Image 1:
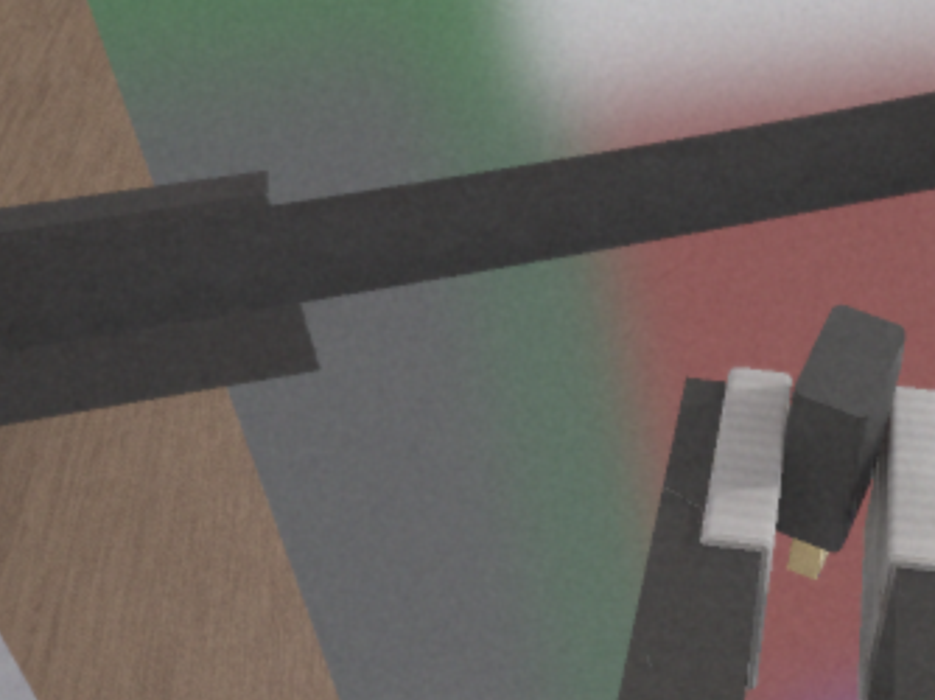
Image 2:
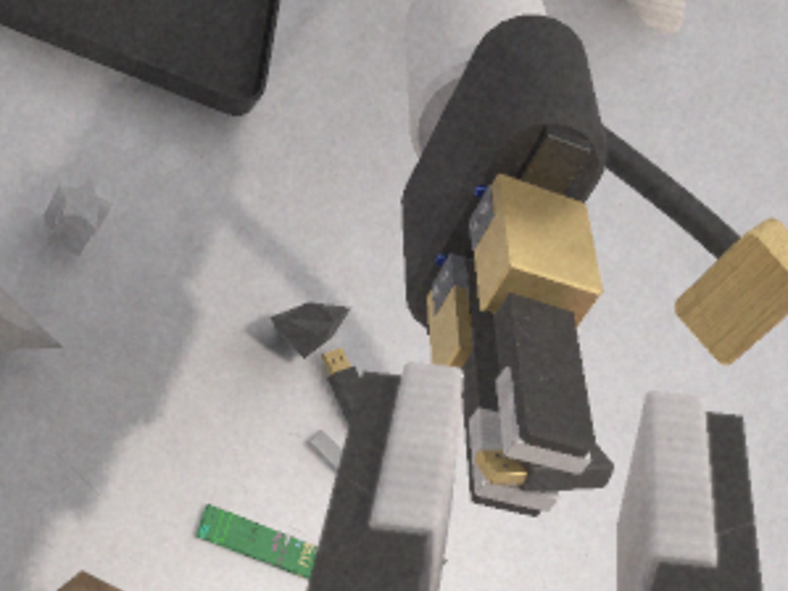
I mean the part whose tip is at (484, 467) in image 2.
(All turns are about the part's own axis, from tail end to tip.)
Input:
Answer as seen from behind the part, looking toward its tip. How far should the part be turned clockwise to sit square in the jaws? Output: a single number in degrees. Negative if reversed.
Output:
-16
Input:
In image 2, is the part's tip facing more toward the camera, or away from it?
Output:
Toward
